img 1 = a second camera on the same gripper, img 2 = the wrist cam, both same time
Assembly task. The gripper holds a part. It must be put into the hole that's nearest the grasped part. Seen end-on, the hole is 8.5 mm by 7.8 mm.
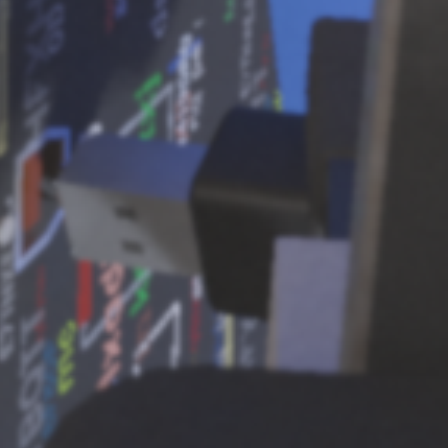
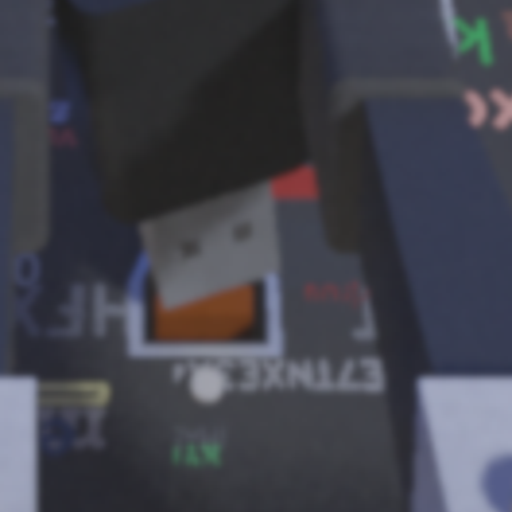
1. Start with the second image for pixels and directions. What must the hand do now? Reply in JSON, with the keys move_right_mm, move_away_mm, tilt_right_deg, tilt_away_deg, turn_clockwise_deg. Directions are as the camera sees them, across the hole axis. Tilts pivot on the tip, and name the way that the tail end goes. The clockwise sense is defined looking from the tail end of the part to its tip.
{"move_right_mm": -0.1, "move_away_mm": -1.8, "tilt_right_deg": 5, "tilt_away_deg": 0, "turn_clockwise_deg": 18}
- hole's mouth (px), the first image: x=42, y=190
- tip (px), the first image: x=80, y=188
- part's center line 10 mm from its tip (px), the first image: x=196, y=204
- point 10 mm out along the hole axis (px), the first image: x=158, y=216
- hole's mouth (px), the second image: x=204, y=292
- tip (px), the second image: x=205, y=246
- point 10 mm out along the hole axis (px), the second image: x=204, y=202
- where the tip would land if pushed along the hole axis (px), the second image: x=205, y=268
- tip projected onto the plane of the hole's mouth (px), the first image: x=52, y=182
